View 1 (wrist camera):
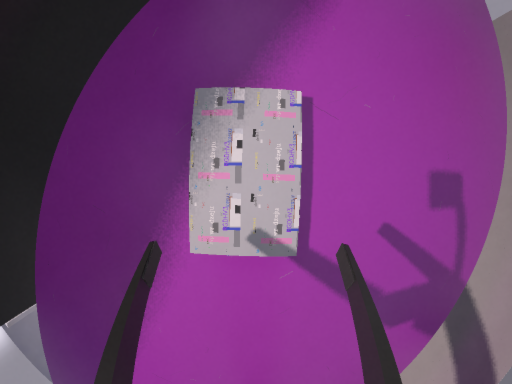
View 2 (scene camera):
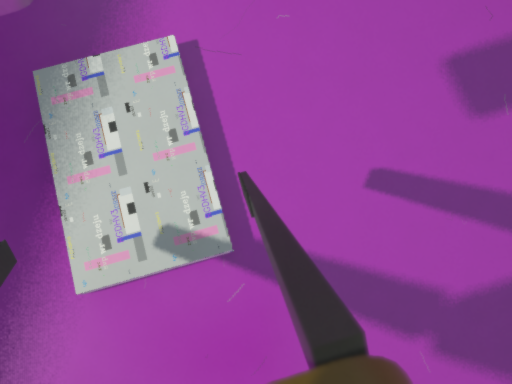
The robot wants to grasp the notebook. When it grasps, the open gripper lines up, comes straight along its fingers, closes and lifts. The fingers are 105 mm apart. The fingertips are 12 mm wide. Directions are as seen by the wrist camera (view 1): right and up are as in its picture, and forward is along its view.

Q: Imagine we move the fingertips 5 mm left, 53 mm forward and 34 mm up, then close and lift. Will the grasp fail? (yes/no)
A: no

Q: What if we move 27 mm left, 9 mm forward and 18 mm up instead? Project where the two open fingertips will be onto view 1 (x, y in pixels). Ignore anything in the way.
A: [129, 212] and [292, 217]

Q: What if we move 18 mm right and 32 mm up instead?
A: [185, 192] and [366, 195]

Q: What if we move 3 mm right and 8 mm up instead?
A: [163, 233] and [343, 235]
